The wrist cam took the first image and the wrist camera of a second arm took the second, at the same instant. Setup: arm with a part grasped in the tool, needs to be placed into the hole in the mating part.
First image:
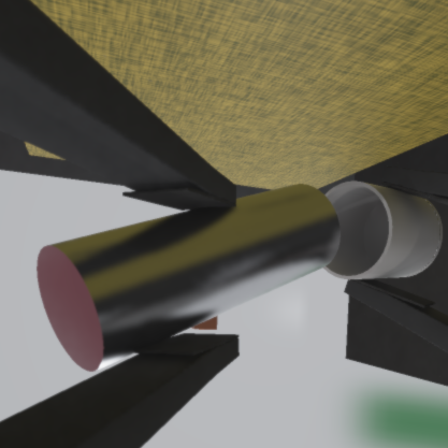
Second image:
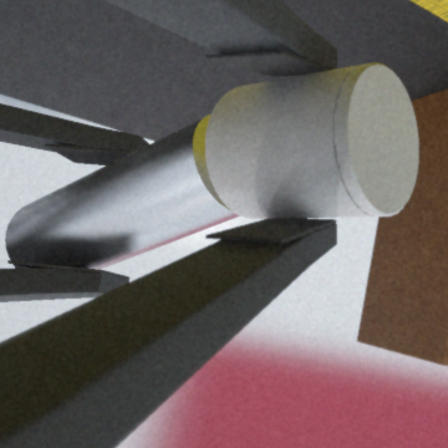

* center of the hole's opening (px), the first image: [348, 230]
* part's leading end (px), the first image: [304, 228]
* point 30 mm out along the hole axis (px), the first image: [295, 226]
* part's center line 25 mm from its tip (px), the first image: [255, 245]
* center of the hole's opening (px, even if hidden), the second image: [255, 152]
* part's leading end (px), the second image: [233, 162]
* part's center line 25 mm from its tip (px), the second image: [173, 188]
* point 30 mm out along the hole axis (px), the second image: [178, 159]
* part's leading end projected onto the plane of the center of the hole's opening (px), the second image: [274, 159]
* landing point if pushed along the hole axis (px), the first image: [330, 230]
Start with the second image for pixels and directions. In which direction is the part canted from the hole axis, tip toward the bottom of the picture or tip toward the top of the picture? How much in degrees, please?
up, 15°
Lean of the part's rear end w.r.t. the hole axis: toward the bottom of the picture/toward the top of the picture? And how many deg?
down, 15°
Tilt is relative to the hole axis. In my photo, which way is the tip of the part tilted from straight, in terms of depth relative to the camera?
Away from the camera
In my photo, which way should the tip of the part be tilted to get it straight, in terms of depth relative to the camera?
Toward the camera
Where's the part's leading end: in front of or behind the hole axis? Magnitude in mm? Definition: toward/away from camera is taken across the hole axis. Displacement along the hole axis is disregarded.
behind, 7.7 mm
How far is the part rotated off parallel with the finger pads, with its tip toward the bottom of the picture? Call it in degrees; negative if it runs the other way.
-16
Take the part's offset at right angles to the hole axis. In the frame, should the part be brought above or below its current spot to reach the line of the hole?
Above
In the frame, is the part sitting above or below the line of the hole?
Below
